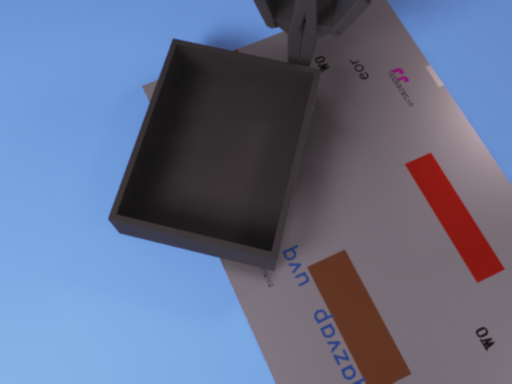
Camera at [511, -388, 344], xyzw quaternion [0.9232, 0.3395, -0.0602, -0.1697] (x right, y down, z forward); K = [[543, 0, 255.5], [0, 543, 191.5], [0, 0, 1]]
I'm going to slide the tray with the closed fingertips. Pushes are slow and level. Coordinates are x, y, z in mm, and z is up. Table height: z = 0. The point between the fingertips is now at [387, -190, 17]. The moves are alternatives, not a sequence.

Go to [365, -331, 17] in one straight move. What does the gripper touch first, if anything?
The tray

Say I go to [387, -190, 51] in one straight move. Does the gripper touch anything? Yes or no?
No

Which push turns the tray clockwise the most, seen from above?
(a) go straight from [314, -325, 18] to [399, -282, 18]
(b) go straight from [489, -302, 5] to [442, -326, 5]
(b)
